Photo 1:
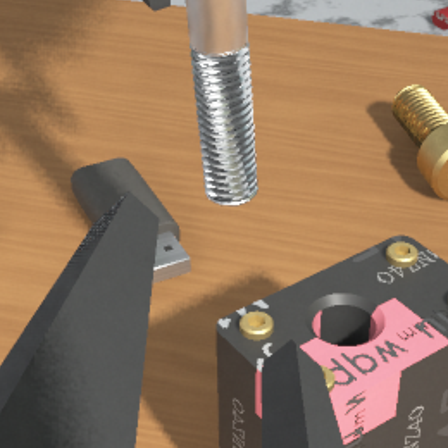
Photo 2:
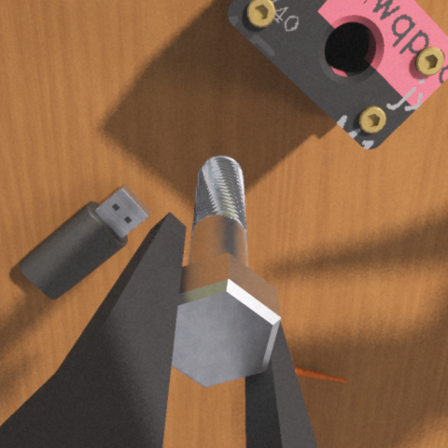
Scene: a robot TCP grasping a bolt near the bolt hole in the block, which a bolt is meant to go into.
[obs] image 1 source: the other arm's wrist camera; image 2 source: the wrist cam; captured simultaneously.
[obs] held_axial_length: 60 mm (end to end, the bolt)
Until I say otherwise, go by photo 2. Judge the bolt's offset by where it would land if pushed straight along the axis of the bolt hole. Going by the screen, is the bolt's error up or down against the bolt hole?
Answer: The error is down on the screen.
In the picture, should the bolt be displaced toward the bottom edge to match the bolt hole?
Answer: No
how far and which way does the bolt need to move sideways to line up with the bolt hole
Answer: 26.4 mm right
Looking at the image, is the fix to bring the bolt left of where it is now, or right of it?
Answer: The fix is to bring it right.
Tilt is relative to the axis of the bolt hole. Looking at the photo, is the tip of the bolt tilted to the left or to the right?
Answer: To the left.
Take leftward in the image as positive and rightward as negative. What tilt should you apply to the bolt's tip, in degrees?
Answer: -3°
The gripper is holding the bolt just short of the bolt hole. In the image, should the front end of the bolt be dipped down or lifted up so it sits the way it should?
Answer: down
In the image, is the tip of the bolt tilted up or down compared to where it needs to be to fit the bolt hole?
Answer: up
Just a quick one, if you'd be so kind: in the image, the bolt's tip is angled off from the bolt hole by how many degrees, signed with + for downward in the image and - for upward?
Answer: -3°
